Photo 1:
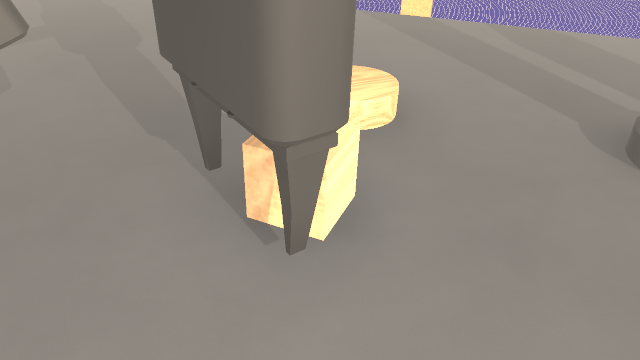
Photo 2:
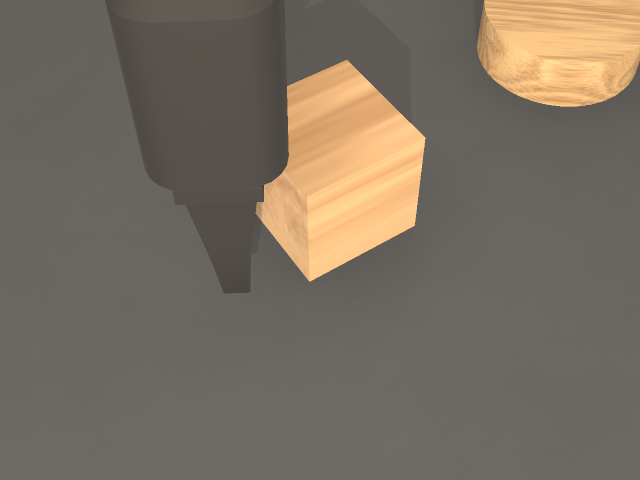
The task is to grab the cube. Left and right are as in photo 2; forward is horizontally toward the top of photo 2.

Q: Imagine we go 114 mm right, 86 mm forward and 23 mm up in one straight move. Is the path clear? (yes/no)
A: no
